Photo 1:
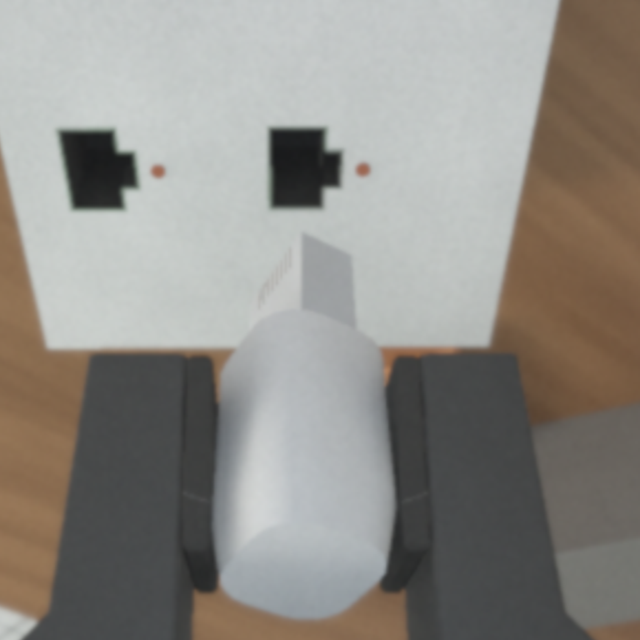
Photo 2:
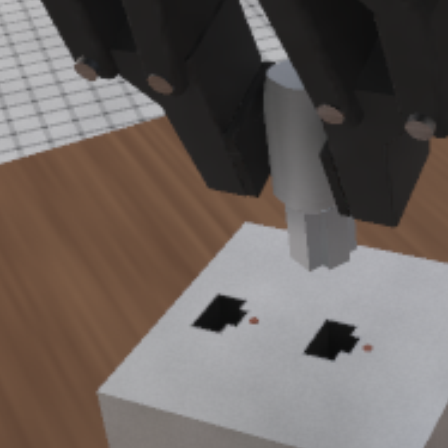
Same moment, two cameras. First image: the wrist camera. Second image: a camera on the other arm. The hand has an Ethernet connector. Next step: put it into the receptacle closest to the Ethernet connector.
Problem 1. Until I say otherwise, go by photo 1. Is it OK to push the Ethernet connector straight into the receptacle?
No. Twist the Ethernet connector 30 degrees counterclockwise, as seen from its rear end. Then push it straight in.
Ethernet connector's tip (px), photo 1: [300, 277]
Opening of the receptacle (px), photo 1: [297, 169]
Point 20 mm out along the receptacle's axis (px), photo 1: [299, 266]
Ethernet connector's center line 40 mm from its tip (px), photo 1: [302, 566]
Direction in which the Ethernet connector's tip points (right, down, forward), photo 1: [0.02, -0.73, 0.68]
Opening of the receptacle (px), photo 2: [330, 339]
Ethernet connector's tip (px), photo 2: [323, 254]
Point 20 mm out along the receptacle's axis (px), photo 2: [324, 263]
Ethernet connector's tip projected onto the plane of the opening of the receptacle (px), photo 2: [330, 339]
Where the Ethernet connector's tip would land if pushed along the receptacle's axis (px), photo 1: [297, 169]
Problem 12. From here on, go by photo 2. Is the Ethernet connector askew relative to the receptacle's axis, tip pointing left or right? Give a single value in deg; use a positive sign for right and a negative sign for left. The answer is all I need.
1
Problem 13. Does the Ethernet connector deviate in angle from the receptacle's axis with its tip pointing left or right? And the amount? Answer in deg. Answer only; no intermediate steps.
Right, 1 degree
